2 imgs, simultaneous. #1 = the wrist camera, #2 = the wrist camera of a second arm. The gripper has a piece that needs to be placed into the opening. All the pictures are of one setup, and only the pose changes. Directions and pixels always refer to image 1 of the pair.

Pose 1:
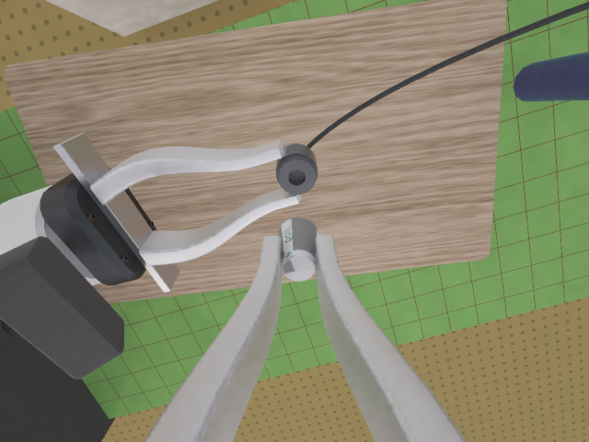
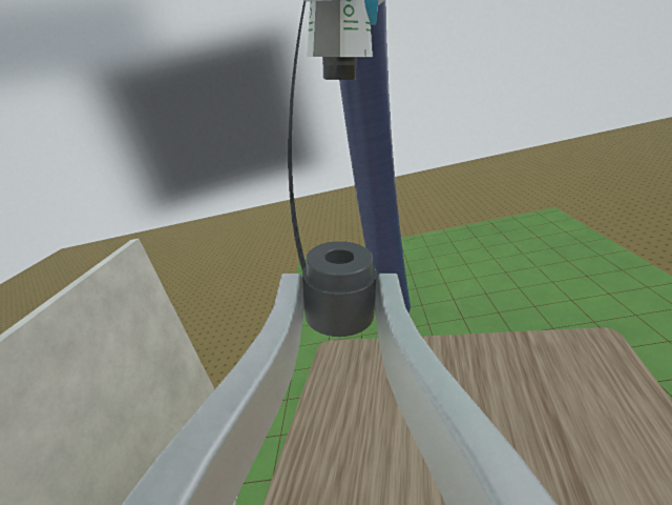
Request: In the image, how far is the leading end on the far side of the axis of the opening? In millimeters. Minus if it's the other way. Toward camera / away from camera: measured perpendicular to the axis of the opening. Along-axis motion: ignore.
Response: 0.0

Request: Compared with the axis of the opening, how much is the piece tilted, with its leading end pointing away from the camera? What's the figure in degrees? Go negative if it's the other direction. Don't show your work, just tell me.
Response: 0

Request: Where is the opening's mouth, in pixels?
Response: x=296, y=177

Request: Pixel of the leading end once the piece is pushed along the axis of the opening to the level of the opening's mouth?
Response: x=296, y=177

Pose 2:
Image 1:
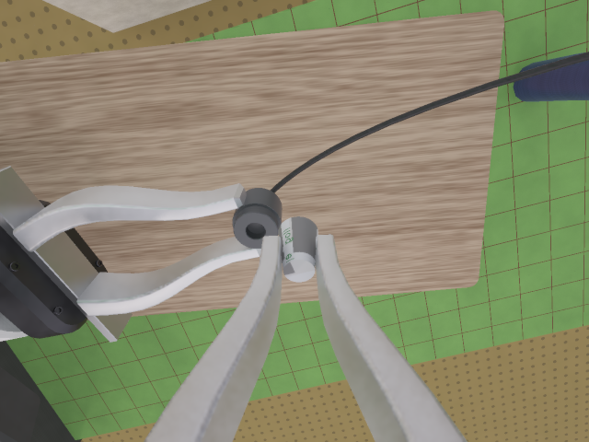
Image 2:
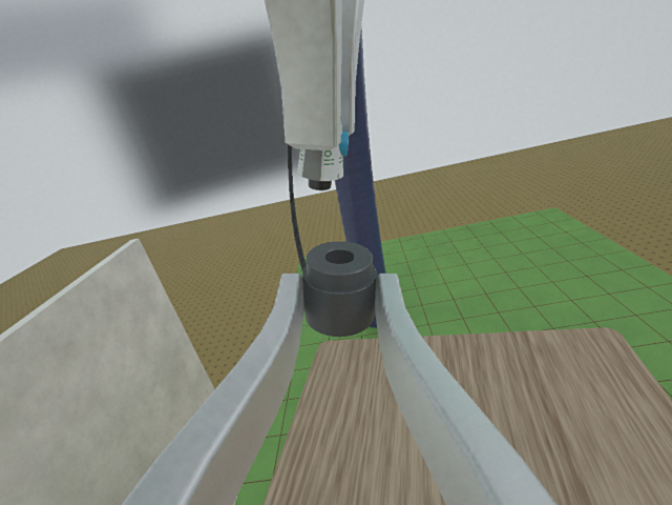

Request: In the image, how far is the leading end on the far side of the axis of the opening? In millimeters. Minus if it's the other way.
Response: -16.0

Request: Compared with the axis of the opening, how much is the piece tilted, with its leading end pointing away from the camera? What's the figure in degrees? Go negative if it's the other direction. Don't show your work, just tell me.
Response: -4

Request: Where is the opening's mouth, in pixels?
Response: x=255, y=231

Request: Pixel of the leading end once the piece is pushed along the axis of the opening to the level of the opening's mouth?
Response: x=297, y=207

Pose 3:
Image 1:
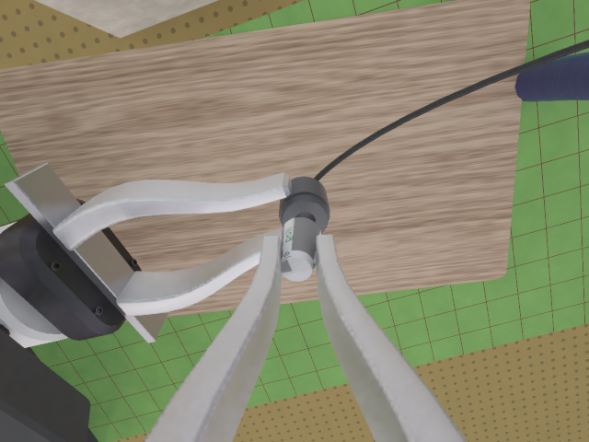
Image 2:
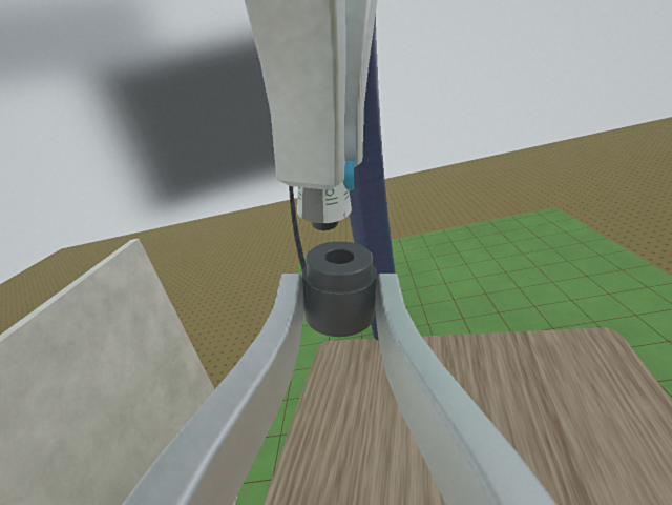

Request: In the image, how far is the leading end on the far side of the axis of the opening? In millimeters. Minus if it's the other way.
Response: -4.4

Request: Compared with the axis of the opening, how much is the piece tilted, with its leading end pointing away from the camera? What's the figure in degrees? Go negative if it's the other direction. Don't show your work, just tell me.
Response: -1

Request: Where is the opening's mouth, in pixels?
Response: x=304, y=221

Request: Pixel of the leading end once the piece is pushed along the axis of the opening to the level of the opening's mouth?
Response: x=301, y=213

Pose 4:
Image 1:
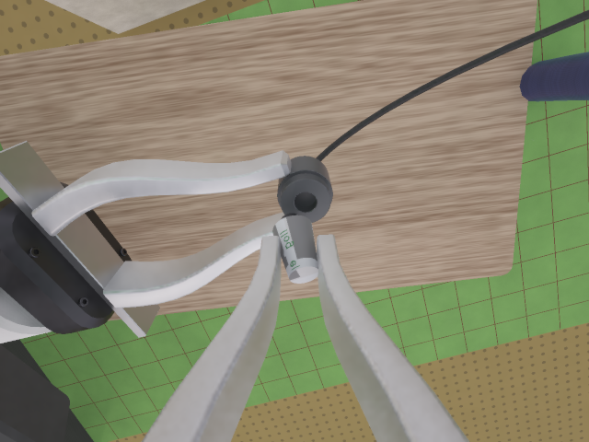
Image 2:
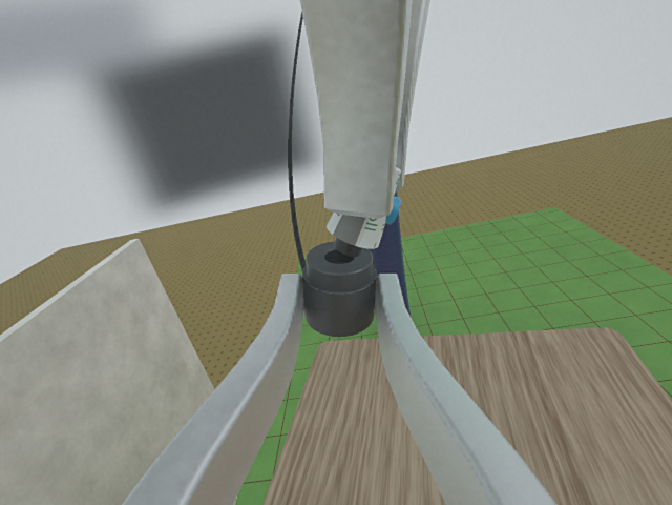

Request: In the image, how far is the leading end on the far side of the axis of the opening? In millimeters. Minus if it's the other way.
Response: 4.4

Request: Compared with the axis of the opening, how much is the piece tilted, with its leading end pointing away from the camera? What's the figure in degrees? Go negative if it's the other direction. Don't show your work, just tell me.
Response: -18

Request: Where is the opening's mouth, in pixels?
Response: x=305, y=202

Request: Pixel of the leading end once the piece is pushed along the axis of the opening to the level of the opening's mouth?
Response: x=290, y=211

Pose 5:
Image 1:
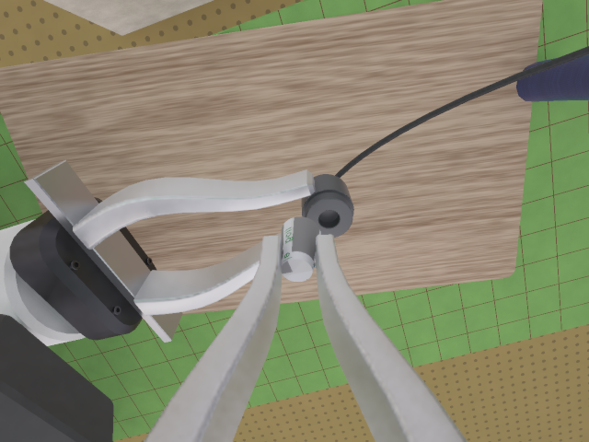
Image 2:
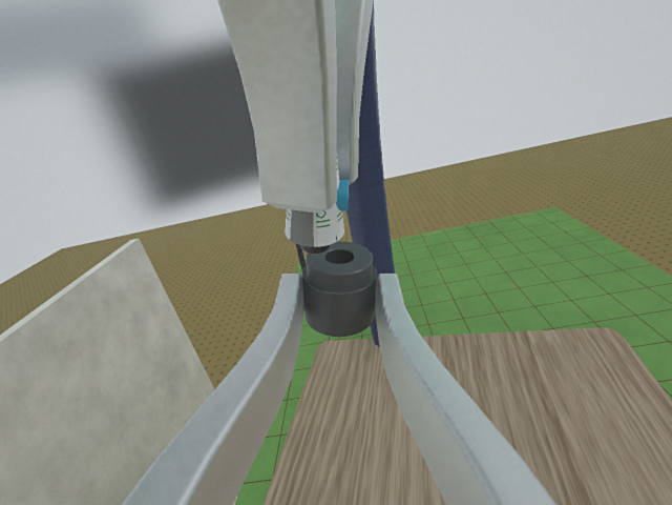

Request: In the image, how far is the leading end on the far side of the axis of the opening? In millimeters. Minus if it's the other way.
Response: -4.8

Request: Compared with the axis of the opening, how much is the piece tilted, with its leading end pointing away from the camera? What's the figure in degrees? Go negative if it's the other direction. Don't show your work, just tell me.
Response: -3

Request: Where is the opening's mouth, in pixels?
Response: x=329, y=219

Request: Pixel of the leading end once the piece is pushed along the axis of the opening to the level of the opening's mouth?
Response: x=301, y=214

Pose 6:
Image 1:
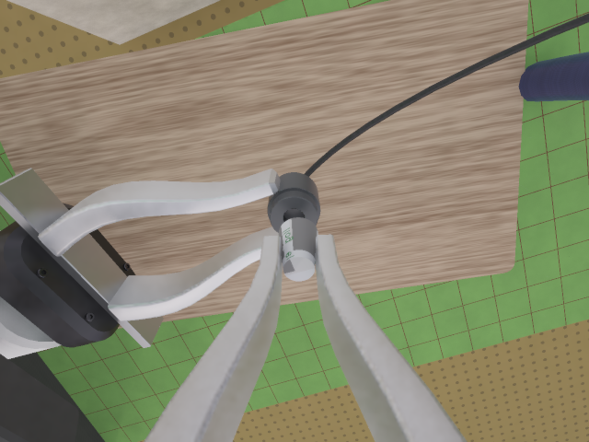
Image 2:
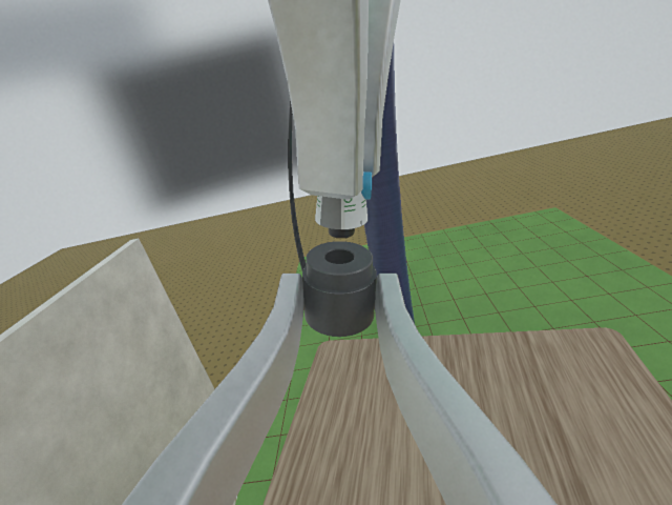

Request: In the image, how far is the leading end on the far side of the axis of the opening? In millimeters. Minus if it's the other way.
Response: 0.0

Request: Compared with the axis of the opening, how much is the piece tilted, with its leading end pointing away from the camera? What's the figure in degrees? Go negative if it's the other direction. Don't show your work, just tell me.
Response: 0

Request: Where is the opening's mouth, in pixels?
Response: x=293, y=218

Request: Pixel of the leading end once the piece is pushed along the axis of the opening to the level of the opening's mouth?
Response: x=297, y=218
